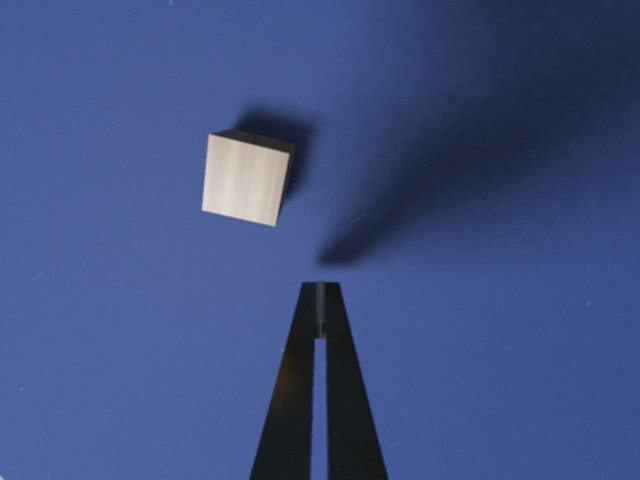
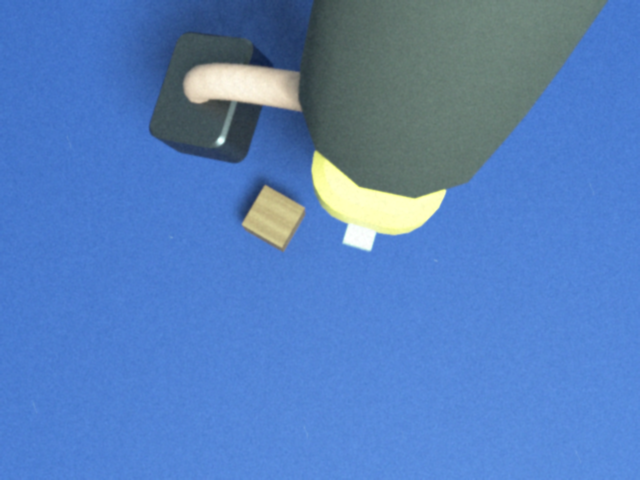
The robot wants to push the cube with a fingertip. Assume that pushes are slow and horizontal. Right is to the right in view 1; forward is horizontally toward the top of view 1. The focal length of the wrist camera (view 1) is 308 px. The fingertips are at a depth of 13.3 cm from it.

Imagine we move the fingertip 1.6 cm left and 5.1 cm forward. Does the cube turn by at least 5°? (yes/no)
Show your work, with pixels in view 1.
The push goes from [320, 287] to [276, 167].
In view 1, it goes mostly up.
The center of mass is at [252, 175].
The push's line passes right of the center of mass.
Pushing up, right of the center of mass, turns it counterclockwise.
Answer: yes
